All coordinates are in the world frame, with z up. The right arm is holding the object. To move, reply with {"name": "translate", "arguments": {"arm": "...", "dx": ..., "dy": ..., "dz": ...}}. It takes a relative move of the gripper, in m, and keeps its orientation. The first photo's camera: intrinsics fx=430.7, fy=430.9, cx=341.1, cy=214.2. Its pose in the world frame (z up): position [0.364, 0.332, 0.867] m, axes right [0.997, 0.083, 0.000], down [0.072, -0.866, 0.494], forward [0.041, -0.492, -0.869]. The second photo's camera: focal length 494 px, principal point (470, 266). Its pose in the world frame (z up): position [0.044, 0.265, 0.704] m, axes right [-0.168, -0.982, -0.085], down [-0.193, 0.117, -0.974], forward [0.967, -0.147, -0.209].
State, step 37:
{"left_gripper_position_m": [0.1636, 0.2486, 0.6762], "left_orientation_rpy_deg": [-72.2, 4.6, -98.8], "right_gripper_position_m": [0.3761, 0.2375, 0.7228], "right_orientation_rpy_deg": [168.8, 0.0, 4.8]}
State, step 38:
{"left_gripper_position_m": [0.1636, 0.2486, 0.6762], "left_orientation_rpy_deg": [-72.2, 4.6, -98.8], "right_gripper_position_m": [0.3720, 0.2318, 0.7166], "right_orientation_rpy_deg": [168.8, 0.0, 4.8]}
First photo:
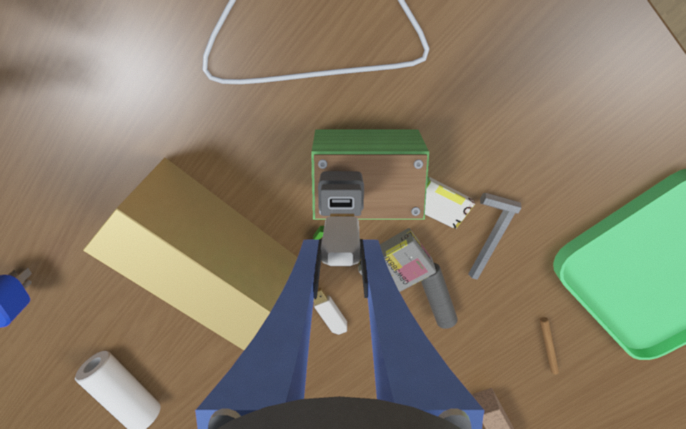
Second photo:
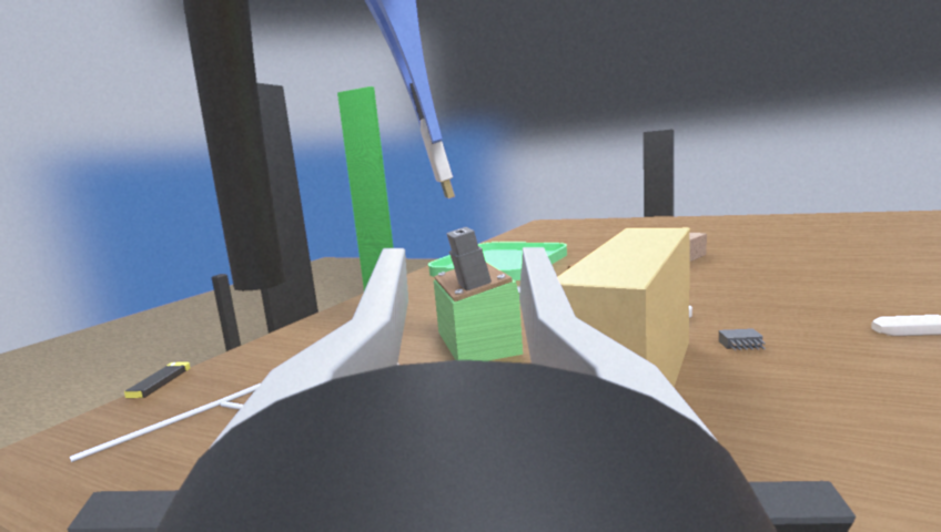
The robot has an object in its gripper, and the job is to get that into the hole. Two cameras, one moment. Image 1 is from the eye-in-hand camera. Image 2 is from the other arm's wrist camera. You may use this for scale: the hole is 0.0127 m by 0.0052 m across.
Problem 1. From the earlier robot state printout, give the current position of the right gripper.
[0.3720, 0.2318, 0.7166]
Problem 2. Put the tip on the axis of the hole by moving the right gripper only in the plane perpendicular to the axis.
{"name": "translate", "arguments": {"arm": "right", "dx": -0.0007, "dy": 0.0002, "dz": 0.0000}}
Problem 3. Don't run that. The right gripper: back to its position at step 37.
{"name": "translate", "arguments": {"arm": "right", "dx": 0.0041, "dy": 0.0057, "dz": 0.0062}}
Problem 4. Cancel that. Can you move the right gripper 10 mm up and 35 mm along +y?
{"name": "translate", "arguments": {"arm": "right", "dx": 0.0000, "dy": 0.0350, "dz": 0.0100}}
